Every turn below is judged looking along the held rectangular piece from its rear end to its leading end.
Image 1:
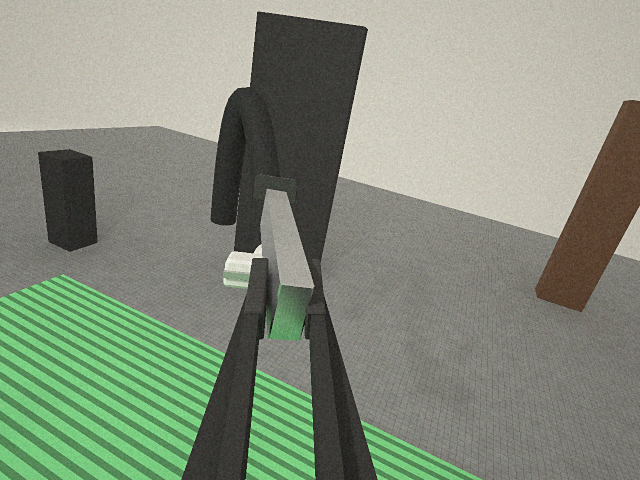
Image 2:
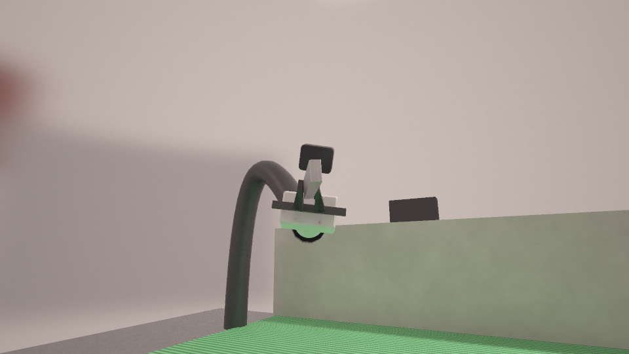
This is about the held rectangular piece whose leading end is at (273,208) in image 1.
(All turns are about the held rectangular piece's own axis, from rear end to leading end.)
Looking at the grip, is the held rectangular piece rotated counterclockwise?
No
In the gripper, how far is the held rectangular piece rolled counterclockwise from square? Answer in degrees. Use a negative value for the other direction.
-10
